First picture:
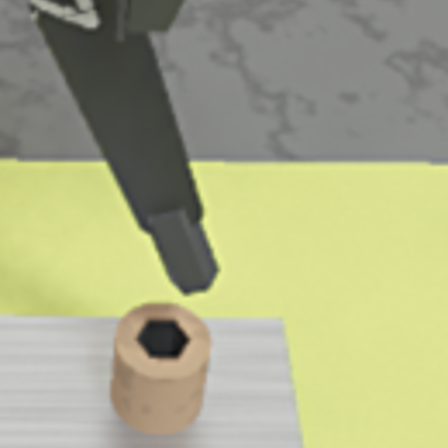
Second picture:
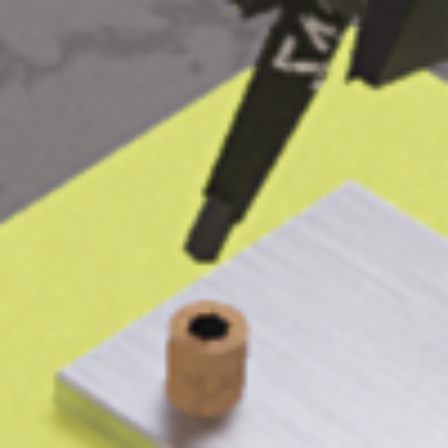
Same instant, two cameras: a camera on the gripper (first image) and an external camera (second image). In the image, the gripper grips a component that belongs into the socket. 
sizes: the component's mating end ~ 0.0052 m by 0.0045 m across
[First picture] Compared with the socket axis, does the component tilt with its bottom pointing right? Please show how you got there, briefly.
Bottom at x=195, y=276
30 mm back along its center line: x=106, y=58
If it were straight, that would be at x=226, y=44
The difference has a component of 117.2 px left
At about 12.09 px/mm, that's 117.2 / 12.09 = 9.7 mm
Its rear end leans asin(9.7 / 30) = 19° that way, so its bottom points right
=> Yes

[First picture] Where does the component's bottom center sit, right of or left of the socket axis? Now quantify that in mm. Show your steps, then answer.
Bottom at x=195, y=276, socket at x=163, y=339
Gap along the axis ≈ 10.3 mm
Pushed straight in, it lands at x=186, y=342
Its miss has a component of 23.4 px right
Scale that way ≈ 9.99 px/mm
Offset = 23.4 / 9.99 = 2.3 mm
=> Right, 2.3 mm
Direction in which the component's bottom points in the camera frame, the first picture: [0.33, 0.70, 0.64]
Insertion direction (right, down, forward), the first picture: [0.00, 0.74, 0.68]
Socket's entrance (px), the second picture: x=208, y=327
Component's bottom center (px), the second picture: x=201, y=249
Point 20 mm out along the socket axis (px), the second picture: x=218, y=194
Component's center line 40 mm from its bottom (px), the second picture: x=306, y=36
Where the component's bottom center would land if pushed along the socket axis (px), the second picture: x=196, y=316

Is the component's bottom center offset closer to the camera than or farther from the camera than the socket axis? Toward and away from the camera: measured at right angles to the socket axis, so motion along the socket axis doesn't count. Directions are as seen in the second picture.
Farther

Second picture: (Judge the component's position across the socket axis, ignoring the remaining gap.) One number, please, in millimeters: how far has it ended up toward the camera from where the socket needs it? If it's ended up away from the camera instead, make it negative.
-1.8 mm

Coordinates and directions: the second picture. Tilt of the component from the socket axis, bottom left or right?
Left

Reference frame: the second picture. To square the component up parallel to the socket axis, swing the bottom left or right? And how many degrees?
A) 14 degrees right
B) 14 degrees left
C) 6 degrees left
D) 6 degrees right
A
